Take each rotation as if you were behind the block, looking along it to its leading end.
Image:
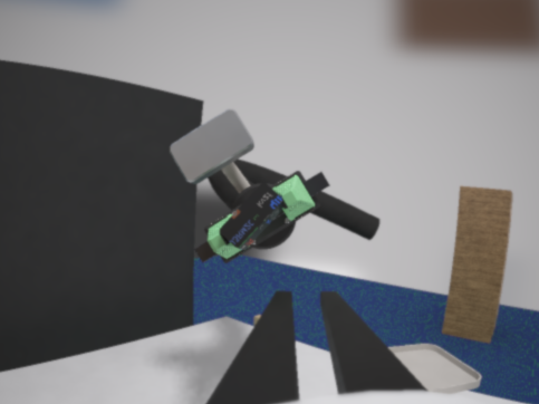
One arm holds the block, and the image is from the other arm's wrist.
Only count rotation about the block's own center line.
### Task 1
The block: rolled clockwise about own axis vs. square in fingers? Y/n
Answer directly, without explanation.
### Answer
yes

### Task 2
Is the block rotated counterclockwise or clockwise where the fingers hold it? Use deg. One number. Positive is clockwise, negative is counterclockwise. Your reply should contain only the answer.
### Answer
17
